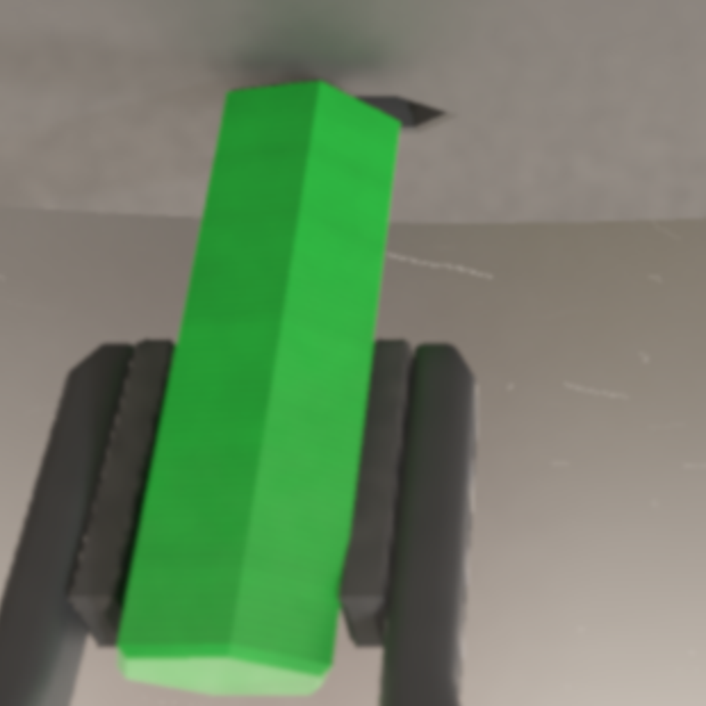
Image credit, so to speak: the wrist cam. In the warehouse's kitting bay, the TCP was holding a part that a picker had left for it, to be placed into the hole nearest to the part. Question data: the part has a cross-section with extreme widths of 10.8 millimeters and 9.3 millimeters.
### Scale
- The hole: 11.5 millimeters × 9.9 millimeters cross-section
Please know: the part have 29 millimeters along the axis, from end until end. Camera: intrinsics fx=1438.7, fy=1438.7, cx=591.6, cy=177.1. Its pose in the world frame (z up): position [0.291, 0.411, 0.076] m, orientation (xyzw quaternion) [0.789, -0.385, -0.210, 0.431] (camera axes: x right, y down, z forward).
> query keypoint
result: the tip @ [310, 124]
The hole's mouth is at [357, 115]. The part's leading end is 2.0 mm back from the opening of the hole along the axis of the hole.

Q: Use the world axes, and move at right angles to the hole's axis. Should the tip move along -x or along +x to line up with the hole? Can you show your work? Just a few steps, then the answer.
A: Move right ≈ 2.6 mm, along [0.47, -0.88, -0.07]
Move to the far side ≈ 6.1 mm, along [-0.83, -0.42, -0.38]
x: 2.6 × 0.47 + 6.1 × -0.83 = -3.8 mm
Final answer: -x
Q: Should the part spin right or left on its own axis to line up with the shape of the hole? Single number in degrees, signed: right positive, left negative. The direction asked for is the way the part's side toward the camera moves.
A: 15
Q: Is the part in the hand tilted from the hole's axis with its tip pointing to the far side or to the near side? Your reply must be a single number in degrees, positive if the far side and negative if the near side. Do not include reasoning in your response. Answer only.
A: 19
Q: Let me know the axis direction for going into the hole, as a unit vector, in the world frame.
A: [0.31, 0.24, -0.92]
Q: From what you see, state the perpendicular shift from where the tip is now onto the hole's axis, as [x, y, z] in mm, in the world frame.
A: [-3.8, -4.9, -2.5]
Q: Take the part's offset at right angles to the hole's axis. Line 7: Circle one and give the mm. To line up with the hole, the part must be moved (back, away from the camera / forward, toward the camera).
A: Back, away from the camera, 6.1 mm
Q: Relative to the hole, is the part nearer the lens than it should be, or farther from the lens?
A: Nearer
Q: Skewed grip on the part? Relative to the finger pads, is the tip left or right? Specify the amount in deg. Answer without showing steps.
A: Right, 2°
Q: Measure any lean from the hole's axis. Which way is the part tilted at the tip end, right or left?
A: Right
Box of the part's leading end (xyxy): [231, 80, 390, 165]
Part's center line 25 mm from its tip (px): [237, 578]
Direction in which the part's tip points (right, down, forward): [0.04, -0.87, 0.49]
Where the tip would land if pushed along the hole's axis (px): [311, 90]
